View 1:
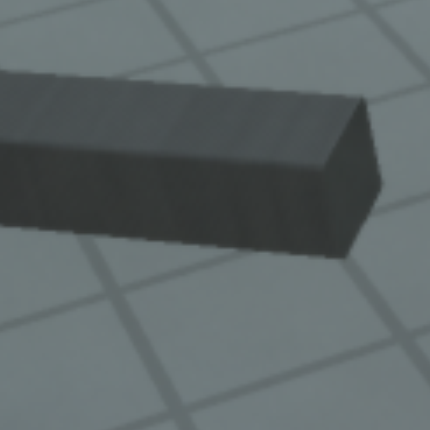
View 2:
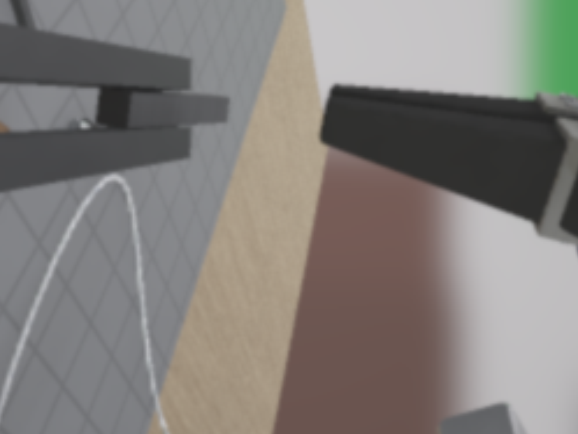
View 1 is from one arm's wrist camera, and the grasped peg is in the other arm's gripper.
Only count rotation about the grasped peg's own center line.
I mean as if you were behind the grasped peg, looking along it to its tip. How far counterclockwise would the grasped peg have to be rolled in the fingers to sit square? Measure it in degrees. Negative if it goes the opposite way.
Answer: 7.4
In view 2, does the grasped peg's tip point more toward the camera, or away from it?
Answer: away
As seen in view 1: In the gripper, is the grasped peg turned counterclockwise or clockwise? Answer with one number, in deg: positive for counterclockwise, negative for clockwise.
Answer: 7.4
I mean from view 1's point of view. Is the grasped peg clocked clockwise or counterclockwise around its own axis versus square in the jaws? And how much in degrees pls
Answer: counterclockwise, 7.4°
